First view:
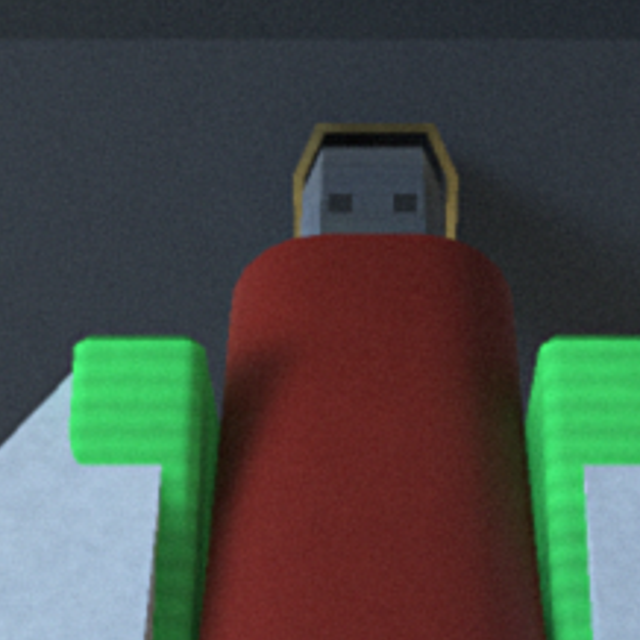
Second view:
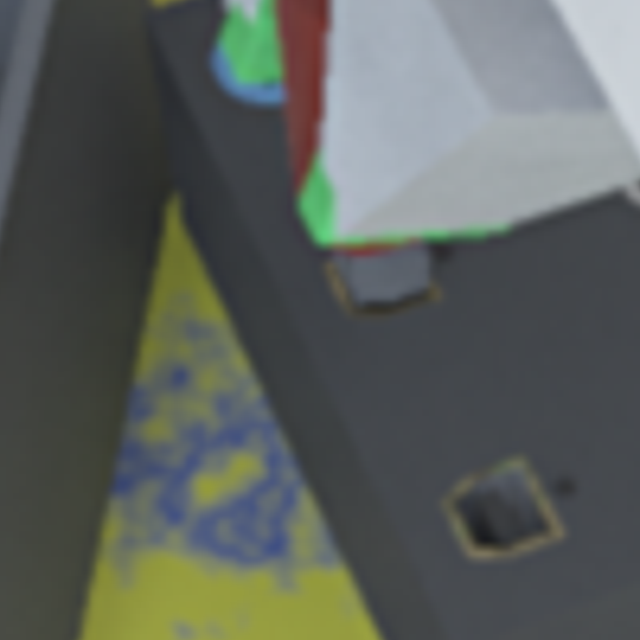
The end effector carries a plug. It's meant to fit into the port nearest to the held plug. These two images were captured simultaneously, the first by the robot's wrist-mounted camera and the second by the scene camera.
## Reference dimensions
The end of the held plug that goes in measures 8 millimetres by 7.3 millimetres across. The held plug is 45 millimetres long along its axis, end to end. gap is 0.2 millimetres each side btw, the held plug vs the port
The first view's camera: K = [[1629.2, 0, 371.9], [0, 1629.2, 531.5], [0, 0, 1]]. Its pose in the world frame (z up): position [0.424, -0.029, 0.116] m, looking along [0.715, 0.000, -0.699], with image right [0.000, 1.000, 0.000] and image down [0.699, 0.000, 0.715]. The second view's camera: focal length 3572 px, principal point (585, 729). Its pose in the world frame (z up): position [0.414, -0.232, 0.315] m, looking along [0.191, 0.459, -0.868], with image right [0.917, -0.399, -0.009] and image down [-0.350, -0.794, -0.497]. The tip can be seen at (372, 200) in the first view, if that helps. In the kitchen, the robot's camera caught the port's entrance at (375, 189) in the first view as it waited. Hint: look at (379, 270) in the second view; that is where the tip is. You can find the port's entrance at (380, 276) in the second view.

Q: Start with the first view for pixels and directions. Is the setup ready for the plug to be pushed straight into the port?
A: Yes. It's lined up and straight, so push it straight in.
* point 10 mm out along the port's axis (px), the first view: (375, 294)
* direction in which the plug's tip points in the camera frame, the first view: [0.00, -0.71, 0.70]
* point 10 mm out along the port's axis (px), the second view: (374, 212)
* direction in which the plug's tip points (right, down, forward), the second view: [0.01, 0.50, 0.87]
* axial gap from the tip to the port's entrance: 1 mm
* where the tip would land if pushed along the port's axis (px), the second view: (380, 277)
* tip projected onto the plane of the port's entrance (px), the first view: (372, 188)
